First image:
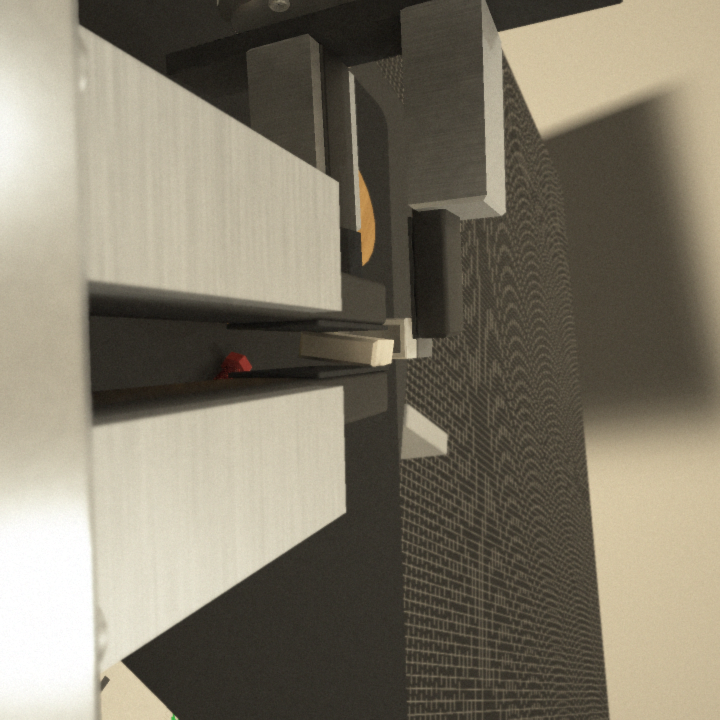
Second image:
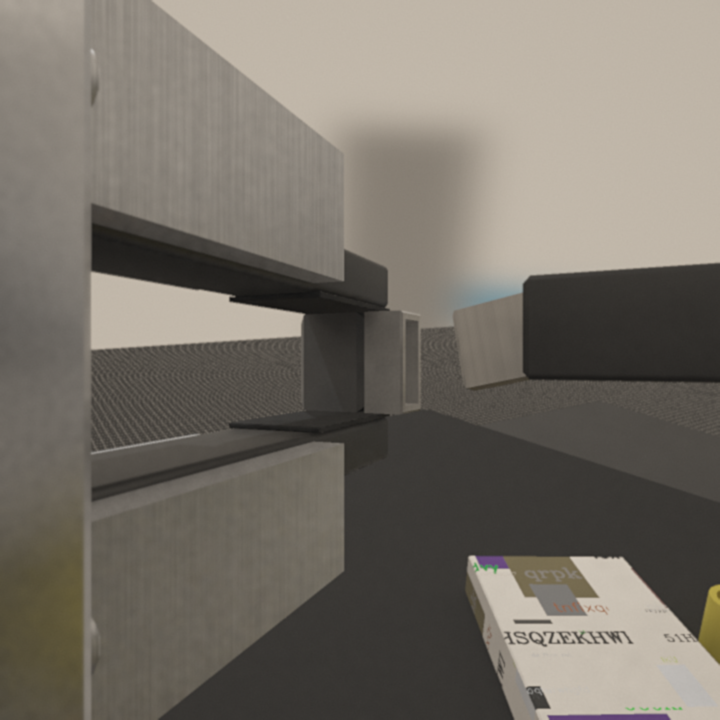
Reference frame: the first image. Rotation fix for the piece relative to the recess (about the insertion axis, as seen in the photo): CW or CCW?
CCW
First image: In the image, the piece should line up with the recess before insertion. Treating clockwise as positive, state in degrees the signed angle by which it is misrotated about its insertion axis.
+8°
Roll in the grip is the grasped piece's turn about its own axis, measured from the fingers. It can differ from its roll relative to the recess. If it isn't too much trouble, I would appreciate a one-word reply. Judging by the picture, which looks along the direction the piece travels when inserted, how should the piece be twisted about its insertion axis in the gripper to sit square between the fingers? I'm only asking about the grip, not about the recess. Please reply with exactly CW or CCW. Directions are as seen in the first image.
CCW
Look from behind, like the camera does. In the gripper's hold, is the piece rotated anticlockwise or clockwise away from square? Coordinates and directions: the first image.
It's rotated clockwise by 8 degrees.
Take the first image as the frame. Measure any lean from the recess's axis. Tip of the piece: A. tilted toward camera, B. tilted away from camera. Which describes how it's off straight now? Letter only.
B
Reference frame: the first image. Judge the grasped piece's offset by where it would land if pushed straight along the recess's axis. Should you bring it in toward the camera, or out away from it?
Out away from it
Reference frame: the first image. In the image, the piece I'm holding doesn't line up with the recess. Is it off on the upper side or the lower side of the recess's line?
lower
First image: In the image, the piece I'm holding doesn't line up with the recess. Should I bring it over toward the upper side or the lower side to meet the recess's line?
upper
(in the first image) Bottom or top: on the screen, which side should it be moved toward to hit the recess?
top
